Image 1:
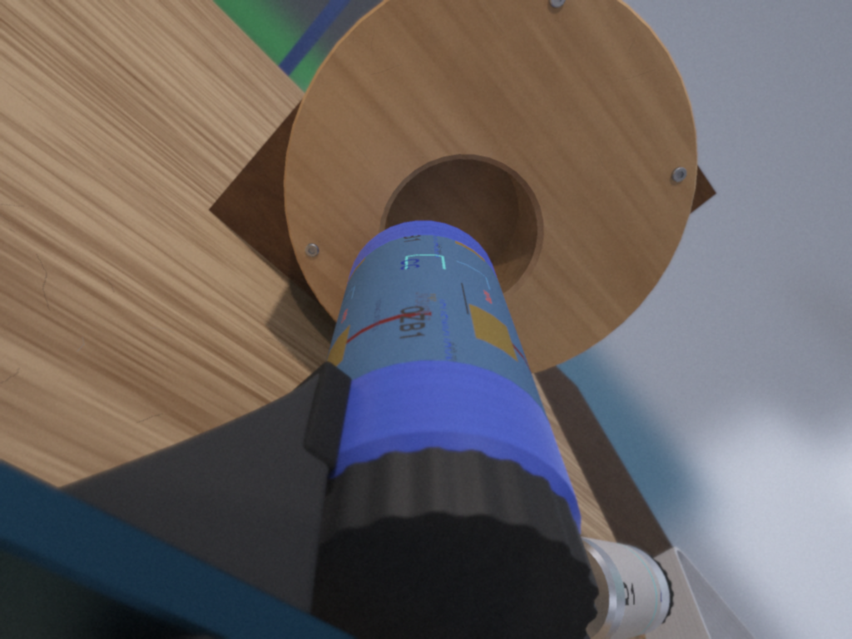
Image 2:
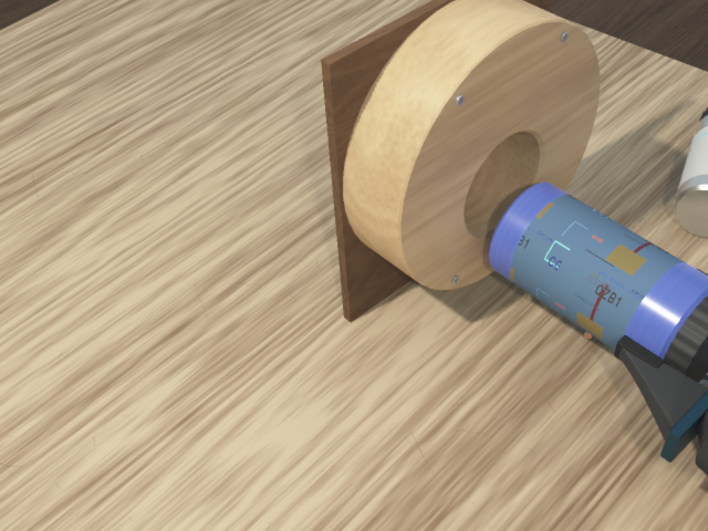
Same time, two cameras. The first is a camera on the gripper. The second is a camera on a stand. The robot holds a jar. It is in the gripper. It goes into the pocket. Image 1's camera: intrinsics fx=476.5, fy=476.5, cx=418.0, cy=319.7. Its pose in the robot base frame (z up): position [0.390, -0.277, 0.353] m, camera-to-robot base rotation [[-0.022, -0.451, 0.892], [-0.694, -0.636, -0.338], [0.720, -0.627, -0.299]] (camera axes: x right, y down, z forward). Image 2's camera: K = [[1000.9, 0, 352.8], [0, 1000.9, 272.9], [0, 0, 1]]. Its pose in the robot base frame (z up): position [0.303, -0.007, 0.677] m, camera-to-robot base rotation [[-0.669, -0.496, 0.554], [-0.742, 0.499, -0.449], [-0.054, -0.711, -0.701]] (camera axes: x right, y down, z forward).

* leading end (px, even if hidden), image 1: (422, 289)
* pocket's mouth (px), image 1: (461, 240)
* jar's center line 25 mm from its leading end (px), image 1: (423, 322)
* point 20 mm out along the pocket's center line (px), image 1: (467, 257)
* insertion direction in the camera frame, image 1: [-0.02, -0.45, 0.89]
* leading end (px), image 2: (520, 225)
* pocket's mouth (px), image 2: (505, 185)
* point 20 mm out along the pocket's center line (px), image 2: (533, 202)
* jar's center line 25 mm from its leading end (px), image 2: (556, 248)
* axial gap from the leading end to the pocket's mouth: 12.1 mm
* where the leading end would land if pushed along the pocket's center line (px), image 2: (503, 215)
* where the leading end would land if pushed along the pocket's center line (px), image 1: (421, 277)

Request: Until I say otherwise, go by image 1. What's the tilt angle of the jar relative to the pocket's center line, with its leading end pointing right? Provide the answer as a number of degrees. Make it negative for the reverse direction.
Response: 1.3

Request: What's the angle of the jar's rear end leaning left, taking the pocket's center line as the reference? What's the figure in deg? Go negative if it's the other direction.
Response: 1.3

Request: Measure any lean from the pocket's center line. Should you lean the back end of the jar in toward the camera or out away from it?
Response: toward

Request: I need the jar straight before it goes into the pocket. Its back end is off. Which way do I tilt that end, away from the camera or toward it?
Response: Toward the camera.

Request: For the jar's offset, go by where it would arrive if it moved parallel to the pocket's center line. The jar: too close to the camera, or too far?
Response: Too far
